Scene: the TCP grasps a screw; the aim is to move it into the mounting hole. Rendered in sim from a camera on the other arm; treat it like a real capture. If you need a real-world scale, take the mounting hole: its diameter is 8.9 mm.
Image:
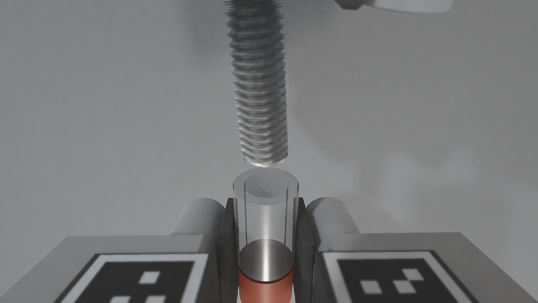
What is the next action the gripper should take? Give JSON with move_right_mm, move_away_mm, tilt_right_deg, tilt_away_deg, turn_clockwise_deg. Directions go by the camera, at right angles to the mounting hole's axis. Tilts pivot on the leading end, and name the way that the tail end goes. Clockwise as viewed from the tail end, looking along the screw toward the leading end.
{"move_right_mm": 0.1, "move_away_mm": 4.9, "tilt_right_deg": 4, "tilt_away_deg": 2, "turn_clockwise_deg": 0}
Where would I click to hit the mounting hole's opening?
(266, 184)
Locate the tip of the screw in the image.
(265, 155)
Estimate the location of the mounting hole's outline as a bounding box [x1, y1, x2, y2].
[243, 172, 288, 197]
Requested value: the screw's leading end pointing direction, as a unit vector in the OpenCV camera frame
[0.06, 0.86, 0.50]
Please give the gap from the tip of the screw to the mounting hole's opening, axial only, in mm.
9.2 mm
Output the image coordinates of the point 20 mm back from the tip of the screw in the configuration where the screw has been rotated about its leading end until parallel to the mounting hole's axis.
(265, 27)
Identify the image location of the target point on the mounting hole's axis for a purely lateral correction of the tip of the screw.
(266, 143)
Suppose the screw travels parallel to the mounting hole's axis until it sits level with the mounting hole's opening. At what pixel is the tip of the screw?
(265, 199)
